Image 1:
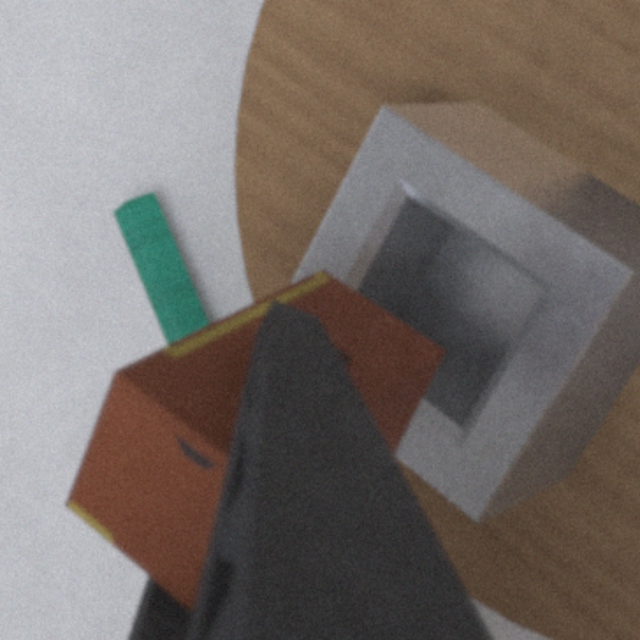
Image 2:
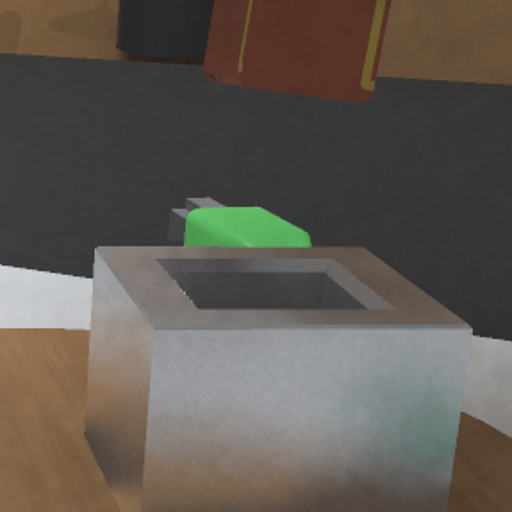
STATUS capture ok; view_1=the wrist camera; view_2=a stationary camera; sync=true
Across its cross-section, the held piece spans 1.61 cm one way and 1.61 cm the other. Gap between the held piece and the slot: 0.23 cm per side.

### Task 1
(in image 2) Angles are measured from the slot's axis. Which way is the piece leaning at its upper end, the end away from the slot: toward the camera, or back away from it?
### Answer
Back away from it
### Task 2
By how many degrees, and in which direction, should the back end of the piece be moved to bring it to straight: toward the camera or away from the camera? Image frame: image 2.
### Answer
7°, toward the camera
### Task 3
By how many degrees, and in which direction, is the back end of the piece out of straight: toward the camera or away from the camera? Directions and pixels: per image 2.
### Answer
7°, away from the camera
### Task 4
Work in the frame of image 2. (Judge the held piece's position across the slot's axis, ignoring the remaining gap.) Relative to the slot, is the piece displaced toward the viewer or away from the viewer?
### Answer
Away from the viewer
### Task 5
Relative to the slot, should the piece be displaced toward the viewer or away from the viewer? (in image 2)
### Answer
Toward the viewer
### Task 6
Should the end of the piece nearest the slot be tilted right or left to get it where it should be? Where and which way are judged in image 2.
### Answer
right
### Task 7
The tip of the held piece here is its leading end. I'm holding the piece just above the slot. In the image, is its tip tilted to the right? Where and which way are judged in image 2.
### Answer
No
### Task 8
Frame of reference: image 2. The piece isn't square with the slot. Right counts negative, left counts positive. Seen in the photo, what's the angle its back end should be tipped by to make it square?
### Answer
5°
